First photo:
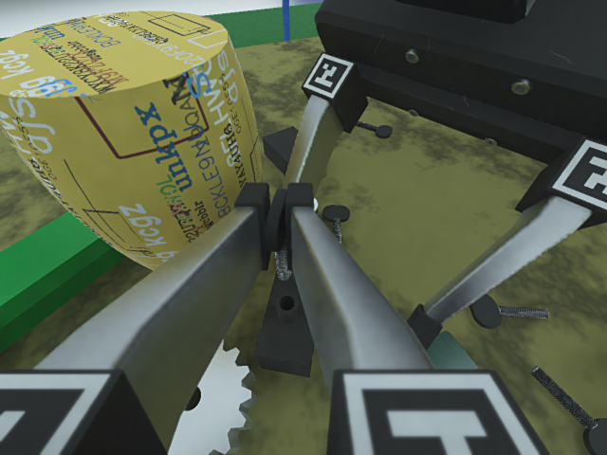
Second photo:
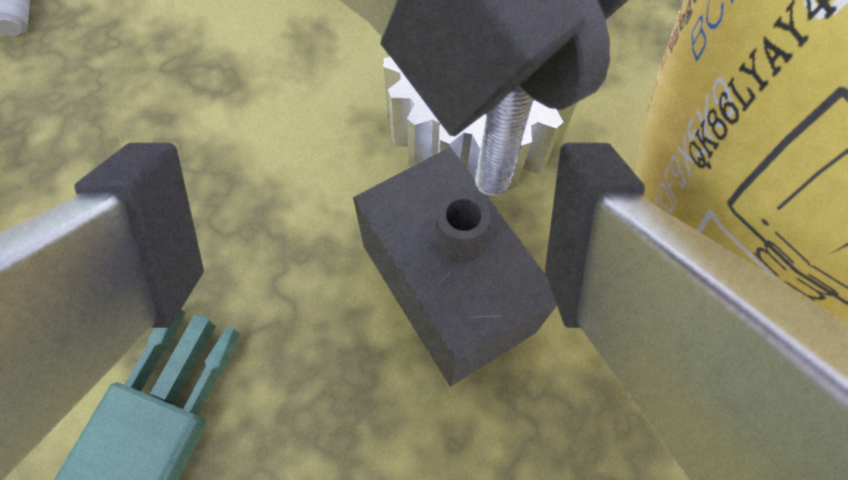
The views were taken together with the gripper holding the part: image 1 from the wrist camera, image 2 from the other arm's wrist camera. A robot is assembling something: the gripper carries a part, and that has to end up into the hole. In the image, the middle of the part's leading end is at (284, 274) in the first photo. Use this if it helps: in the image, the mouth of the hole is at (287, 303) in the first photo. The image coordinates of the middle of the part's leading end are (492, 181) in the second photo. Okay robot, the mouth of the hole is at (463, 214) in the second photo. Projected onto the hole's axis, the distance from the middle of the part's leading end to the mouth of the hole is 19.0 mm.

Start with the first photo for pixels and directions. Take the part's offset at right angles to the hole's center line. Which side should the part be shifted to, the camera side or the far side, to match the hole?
The camera side, 4.6 mm.
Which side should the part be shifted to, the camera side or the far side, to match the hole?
The camera side, 4.6 mm.
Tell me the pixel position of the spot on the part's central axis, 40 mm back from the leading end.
(278, 210)
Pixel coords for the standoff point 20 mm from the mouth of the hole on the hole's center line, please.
(284, 283)
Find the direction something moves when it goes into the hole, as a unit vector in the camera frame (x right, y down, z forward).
[0.00, 0.62, 0.78]
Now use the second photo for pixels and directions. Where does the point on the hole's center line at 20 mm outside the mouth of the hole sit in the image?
(472, 161)
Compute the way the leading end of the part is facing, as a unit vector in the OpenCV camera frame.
[0.00, 0.41, 0.91]
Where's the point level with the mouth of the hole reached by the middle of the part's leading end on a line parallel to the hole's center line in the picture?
(480, 229)
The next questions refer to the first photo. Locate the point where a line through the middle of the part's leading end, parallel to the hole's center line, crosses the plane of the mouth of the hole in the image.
(286, 293)
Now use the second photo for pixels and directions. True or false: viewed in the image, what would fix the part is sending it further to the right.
False
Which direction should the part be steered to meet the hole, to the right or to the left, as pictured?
It should be steered to the left.
